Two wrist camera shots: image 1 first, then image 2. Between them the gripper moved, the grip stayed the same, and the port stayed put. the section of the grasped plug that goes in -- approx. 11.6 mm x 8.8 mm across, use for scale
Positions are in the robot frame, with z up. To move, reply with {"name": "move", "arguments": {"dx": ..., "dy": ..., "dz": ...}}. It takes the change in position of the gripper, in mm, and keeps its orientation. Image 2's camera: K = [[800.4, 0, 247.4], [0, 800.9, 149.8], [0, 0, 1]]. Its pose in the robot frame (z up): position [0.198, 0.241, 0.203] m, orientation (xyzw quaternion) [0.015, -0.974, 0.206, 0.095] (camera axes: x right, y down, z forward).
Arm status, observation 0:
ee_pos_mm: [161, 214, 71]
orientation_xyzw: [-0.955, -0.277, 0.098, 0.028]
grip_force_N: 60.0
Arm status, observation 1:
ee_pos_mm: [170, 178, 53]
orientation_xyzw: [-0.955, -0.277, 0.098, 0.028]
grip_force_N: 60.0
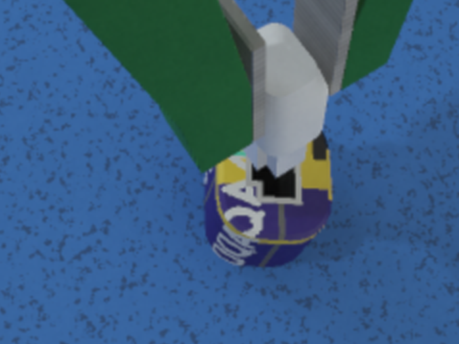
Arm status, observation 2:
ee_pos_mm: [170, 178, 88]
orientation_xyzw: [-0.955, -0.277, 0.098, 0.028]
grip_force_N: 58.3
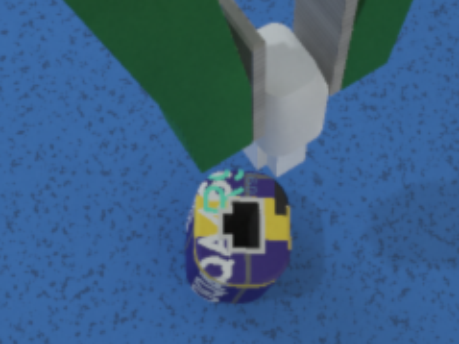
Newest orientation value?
[-0.955, -0.277, 0.098, 0.028]
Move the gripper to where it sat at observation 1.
{"name": "move", "arguments": {"dx": 0, "dy": 0, "dz": -35}}
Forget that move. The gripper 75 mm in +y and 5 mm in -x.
{"name": "move", "arguments": {"dx": -5, "dy": 75, "dz": 0}}
